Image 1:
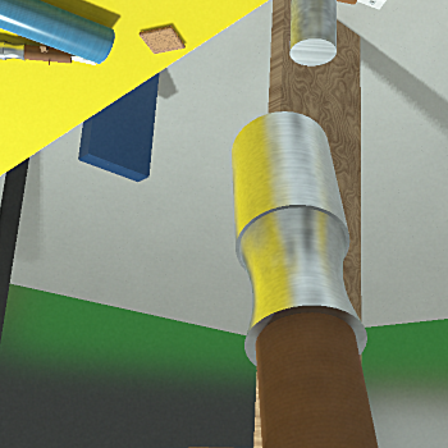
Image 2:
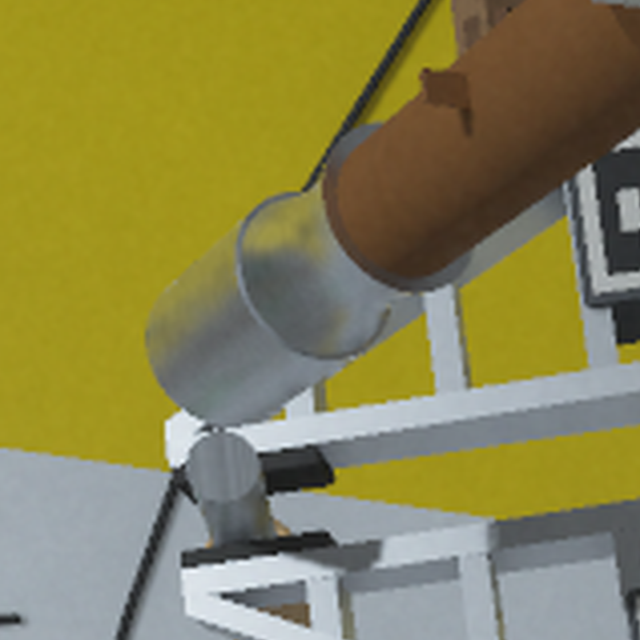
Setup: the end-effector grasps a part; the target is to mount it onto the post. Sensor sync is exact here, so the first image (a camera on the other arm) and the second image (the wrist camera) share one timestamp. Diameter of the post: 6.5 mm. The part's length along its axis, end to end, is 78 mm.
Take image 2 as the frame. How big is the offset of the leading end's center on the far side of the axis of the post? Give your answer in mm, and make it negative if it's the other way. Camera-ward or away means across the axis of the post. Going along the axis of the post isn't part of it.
4.1
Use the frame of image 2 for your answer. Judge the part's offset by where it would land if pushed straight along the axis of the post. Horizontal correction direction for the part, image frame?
left
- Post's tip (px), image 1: (313, 52)
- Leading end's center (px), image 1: (279, 151)
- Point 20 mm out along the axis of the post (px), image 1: (310, 184)
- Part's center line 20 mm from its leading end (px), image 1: (294, 261)
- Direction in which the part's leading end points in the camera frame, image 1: [0.02, -0.72, 0.70]
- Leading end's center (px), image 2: (219, 351)
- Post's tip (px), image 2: (222, 466)
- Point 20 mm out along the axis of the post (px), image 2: (199, 393)
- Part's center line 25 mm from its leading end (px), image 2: (360, 240)
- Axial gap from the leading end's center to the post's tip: 16.5 mm
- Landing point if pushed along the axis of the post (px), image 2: (235, 415)
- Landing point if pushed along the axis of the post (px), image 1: (283, 43)
